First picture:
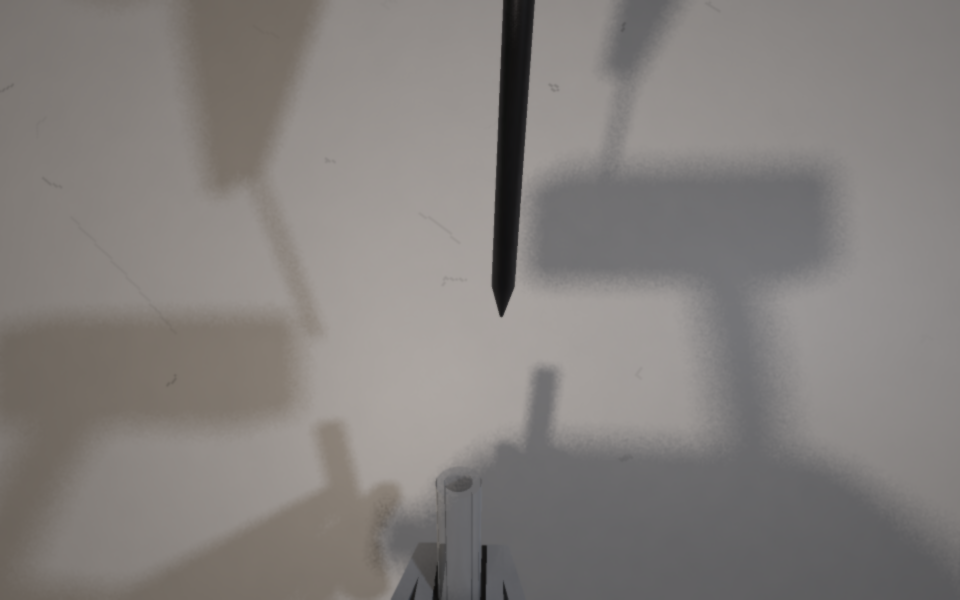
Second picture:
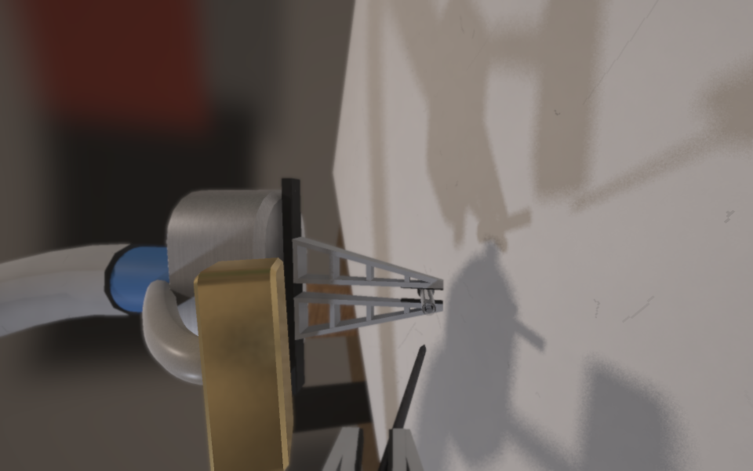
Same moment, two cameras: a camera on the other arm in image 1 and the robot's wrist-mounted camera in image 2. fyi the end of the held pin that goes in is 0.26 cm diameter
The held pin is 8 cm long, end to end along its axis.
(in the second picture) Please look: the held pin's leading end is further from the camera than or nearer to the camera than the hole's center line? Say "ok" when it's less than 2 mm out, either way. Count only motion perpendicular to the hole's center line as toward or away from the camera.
further

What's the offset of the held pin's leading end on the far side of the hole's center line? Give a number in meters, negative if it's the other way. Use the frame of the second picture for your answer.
0.0049

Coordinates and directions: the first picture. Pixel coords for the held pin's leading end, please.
(501, 316)

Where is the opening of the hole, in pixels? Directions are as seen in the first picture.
(458, 481)

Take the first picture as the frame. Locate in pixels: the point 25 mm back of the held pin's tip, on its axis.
(515, 68)

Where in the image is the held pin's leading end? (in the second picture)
(424, 344)

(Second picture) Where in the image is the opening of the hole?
(428, 308)

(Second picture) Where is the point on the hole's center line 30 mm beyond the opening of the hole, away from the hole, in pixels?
(433, 336)

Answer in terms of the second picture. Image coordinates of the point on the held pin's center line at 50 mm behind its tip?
(393, 440)

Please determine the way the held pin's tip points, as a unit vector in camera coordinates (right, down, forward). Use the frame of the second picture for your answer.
[0.28, -0.13, 0.95]

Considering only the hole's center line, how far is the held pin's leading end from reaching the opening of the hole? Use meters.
0.0257 m

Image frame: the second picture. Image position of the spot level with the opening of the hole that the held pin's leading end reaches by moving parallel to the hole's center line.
(421, 320)

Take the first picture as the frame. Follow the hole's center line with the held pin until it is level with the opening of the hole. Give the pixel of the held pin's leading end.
(497, 499)

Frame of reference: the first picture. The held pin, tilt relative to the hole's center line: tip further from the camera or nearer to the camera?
further

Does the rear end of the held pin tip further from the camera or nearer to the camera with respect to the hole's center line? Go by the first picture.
nearer

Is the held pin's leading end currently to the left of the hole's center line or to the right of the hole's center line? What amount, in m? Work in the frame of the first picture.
right, 0.0053 m
